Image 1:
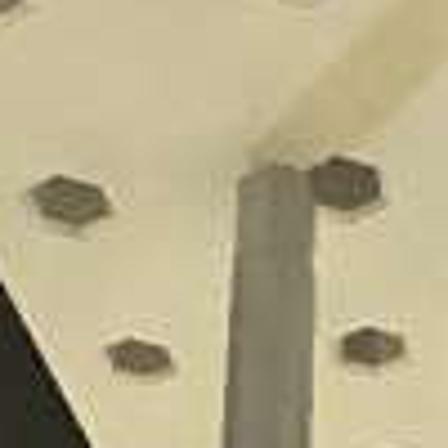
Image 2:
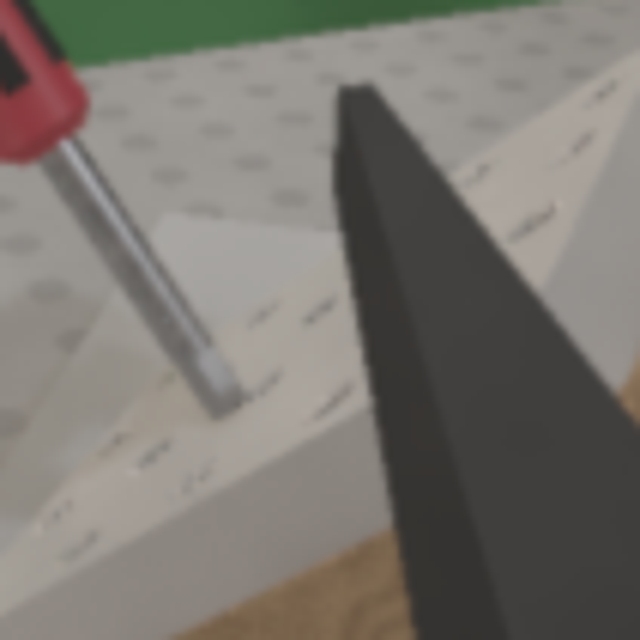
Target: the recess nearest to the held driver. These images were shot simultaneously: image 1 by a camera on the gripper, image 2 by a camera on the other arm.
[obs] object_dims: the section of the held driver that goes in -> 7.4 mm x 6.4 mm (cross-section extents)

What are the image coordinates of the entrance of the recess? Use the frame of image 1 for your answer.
x=341, y=191
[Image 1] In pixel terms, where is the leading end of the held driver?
x=277, y=183
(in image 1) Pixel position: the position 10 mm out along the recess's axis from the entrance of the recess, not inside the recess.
x=337, y=278
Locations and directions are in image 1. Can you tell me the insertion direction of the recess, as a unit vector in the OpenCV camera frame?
[0.05, -0.85, 0.52]
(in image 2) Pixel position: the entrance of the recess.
x=261, y=388
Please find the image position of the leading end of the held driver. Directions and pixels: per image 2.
x=230, y=407
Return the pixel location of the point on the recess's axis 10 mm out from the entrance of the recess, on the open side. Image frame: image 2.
x=220, y=337
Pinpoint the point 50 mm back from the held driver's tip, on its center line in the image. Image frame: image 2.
x=49, y=137
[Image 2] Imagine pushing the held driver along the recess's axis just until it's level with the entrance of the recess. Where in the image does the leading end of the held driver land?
x=235, y=414
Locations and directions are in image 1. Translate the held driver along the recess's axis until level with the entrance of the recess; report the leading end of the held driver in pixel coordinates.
x=278, y=173
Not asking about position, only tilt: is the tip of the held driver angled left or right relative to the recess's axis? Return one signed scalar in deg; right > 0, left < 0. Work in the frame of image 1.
-1
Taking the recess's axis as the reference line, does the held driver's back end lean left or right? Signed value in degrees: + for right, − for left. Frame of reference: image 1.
1
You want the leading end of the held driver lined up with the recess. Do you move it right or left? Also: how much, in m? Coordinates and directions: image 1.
right, 0.0058 m
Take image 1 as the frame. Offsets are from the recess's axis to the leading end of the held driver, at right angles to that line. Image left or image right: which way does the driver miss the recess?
Image left
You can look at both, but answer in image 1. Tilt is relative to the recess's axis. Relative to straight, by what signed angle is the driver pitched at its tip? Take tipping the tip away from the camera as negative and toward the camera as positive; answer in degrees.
+6°
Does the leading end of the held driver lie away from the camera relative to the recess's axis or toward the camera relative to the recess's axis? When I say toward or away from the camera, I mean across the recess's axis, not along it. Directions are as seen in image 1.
toward
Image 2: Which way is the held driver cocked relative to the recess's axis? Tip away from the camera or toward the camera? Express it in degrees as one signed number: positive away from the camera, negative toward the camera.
4
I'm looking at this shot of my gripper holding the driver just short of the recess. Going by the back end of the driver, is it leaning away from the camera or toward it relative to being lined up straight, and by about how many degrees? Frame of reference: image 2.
Toward the camera, 4°
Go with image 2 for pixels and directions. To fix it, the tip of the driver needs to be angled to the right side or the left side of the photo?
It needs to be angled to the right side.
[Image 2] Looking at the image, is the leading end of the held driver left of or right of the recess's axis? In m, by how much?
left, 0.0056 m
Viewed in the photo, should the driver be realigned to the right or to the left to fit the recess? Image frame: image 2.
Right
